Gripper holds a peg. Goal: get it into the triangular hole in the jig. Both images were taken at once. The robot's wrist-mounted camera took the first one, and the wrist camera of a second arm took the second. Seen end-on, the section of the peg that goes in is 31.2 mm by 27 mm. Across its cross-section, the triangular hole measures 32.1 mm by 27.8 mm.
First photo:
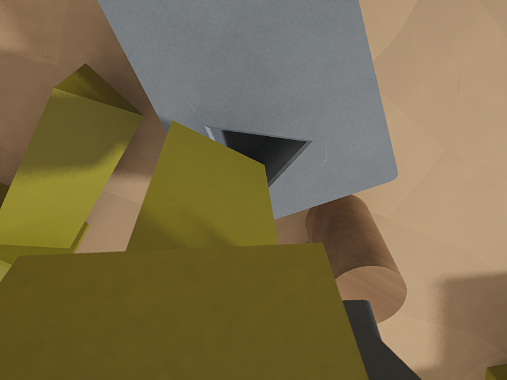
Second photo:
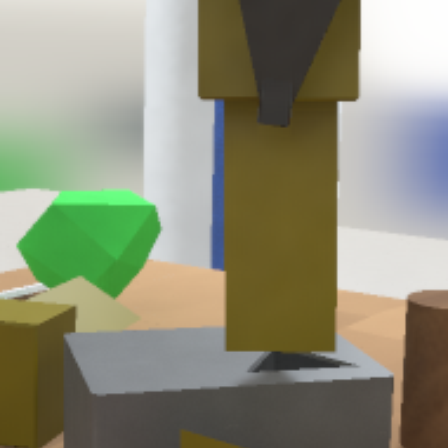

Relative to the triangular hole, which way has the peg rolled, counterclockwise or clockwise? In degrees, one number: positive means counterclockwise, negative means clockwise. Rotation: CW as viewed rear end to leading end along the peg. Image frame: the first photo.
-20
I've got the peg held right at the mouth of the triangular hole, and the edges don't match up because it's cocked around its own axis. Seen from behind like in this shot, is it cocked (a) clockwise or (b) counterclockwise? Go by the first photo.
a
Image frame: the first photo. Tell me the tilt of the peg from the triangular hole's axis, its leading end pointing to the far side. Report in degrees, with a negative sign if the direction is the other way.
2
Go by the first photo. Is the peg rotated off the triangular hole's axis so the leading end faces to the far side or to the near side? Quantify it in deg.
2° to the far side
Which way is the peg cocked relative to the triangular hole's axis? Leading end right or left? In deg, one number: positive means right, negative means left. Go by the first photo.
-1
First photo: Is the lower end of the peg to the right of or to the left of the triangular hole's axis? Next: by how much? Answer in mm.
15.2 mm left
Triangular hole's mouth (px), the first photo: (254, 161)
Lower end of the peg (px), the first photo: (206, 167)
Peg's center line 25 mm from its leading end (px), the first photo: (202, 208)
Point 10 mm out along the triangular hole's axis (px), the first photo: (255, 175)
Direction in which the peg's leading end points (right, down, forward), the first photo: [-0.05, -0.48, 0.88]
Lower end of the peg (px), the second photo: (281, 344)
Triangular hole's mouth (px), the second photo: (292, 359)
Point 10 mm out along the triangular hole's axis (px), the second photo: (294, 327)
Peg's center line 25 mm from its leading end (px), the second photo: (282, 258)
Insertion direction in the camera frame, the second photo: [-0.04, 0.99, 0.16]
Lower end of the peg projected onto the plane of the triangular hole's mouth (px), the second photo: (280, 373)
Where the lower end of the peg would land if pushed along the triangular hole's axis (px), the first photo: (208, 154)
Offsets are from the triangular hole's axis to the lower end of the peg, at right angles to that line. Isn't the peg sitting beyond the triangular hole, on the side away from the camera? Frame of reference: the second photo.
No
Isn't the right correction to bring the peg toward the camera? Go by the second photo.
No
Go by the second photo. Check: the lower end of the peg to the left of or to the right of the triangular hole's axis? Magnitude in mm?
3.4 mm left
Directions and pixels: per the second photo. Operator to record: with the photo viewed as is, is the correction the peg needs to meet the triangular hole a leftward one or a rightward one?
Rightward
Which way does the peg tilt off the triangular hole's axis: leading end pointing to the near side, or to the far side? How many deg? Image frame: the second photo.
1° to the near side
